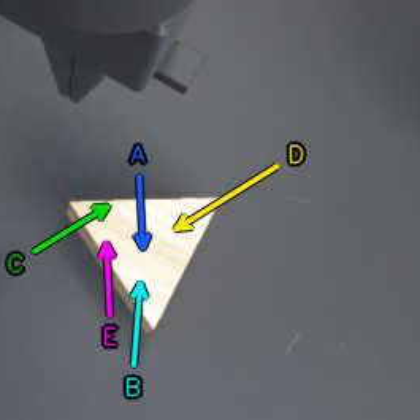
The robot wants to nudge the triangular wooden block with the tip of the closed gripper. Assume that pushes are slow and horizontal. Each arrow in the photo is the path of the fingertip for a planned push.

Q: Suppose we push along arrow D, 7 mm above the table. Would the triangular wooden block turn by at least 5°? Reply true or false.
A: false
